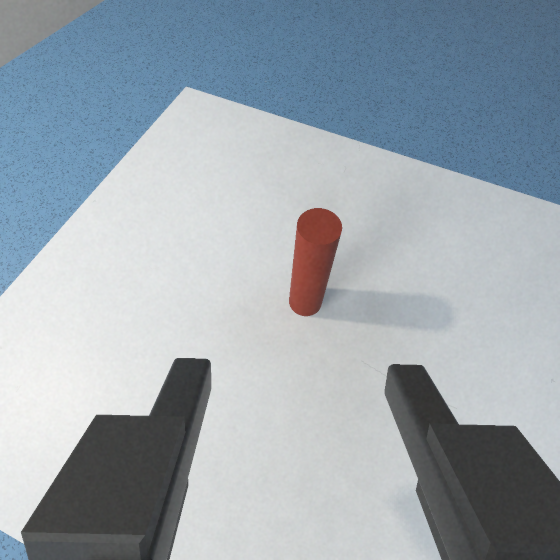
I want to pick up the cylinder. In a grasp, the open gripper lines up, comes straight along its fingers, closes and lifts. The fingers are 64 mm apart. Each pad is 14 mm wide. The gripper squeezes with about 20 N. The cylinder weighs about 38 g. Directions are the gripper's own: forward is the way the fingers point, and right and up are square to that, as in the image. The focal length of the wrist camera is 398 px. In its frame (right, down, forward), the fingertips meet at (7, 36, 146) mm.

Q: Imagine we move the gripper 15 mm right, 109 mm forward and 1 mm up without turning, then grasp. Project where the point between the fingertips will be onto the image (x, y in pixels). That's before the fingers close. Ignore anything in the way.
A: (314, 274)

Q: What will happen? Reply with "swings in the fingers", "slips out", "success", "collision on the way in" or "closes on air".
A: success

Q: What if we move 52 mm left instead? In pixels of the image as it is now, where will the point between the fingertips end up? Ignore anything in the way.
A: (156, 371)

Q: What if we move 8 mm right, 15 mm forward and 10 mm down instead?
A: (315, 376)

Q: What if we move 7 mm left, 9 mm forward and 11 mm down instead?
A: (277, 385)

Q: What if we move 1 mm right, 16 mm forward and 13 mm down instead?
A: (298, 381)

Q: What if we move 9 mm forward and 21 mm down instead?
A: (295, 407)

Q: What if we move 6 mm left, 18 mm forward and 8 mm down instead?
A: (281, 368)

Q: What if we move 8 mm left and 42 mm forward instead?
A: (278, 323)
